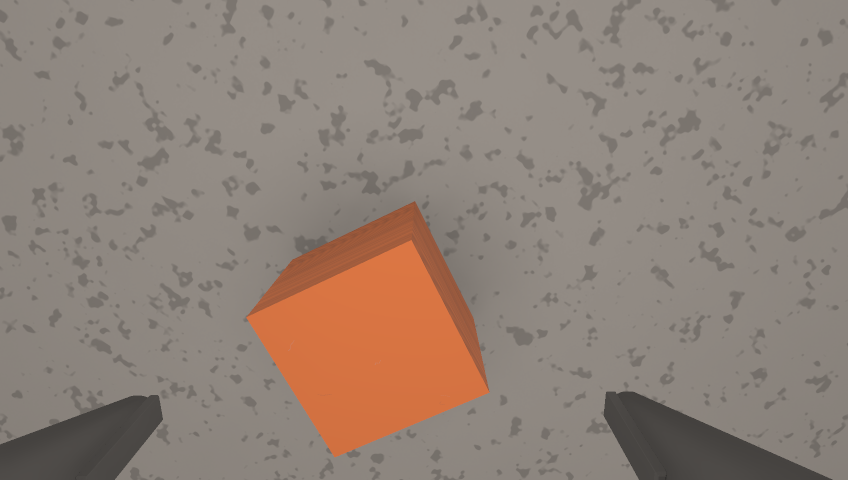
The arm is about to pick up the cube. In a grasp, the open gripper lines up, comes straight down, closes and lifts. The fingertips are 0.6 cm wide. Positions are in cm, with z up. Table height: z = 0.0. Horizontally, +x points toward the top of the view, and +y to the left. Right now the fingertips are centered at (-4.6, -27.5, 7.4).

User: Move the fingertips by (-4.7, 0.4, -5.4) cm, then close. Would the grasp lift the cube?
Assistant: No.

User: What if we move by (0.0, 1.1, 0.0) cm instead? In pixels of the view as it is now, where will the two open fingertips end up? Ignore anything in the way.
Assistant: (110, 406) and (551, 402)

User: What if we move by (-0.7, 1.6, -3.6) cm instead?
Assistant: (169, 354) and (503, 351)

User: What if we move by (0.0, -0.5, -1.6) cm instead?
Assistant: (215, 368) and (603, 365)

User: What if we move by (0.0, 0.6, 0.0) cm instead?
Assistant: (133, 406) and (575, 402)
